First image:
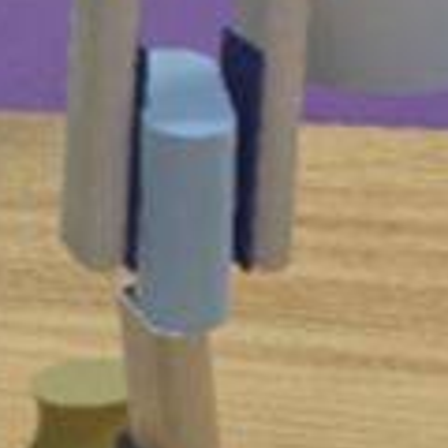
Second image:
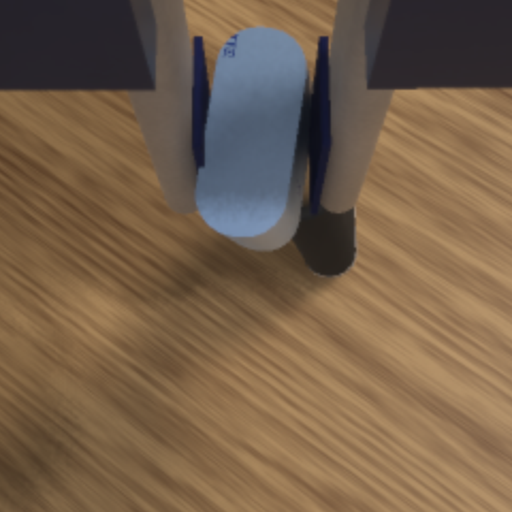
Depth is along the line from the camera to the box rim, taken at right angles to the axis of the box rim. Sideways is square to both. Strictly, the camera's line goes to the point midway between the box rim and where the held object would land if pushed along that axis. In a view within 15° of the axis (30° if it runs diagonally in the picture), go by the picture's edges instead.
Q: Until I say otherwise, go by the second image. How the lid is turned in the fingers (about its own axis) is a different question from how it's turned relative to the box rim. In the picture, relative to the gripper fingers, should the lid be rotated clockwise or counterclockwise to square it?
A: It should be rotated counterclockwise.
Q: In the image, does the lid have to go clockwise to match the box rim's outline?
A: No.
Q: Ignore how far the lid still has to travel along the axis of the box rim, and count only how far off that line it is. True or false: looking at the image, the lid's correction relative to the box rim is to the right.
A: True
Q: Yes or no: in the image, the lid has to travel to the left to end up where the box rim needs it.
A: No
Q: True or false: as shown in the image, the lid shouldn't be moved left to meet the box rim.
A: True
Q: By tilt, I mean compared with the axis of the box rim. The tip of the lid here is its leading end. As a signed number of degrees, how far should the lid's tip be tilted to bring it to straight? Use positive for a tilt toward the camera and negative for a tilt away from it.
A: +10°
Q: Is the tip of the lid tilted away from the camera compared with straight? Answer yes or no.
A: yes
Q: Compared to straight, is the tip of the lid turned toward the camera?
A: No
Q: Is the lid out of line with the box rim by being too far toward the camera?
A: Yes
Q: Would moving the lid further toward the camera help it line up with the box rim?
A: No
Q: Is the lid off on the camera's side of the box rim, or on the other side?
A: the camera's side
